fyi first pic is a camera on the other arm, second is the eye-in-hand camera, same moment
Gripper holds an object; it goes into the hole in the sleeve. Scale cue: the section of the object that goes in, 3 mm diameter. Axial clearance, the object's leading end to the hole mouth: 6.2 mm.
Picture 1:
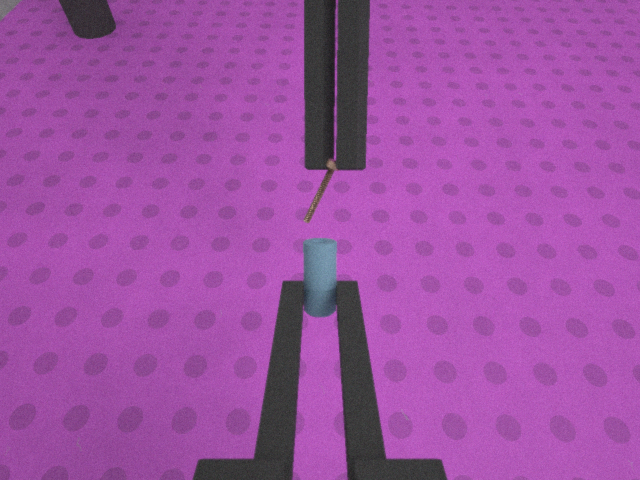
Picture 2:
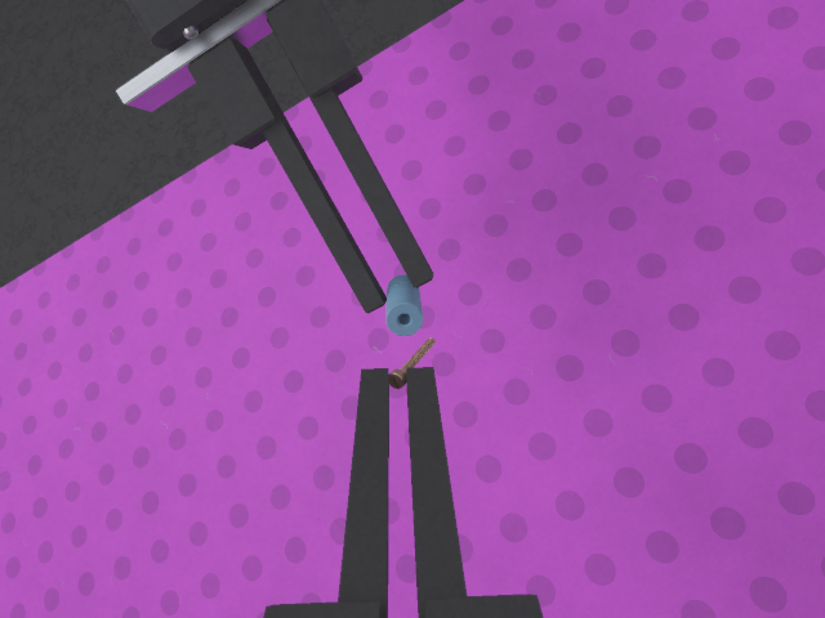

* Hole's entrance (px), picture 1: (320,241)
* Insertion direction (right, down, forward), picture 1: [0.00, 0.98, 0.21]
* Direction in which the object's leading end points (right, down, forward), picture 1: [-0.42, 0.82, 0.38]
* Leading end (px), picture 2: (431,340)
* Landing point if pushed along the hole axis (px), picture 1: (306,236)
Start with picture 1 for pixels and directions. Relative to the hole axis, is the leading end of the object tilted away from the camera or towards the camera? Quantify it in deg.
Away, 13.0°
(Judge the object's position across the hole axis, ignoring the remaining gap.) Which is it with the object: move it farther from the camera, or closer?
Move it closer to the camera, 9.0 mm.
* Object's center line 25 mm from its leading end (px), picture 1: (332,166)
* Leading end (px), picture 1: (306,221)
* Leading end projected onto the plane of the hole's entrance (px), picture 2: (430,332)
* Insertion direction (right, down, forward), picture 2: [-0.03, -0.41, 0.91]
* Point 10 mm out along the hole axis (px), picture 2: (405,333)
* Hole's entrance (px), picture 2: (404,320)
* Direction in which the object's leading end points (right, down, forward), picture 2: [0.43, -0.40, 0.81]
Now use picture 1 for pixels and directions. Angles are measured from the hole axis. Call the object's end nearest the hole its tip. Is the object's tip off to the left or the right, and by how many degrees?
The left, 24.6°
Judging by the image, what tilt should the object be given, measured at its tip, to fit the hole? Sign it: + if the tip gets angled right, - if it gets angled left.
24.6°
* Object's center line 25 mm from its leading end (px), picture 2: (398,377)
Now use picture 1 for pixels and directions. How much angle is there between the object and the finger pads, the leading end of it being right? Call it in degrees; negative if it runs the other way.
-27.9
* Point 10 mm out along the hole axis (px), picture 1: (320,215)
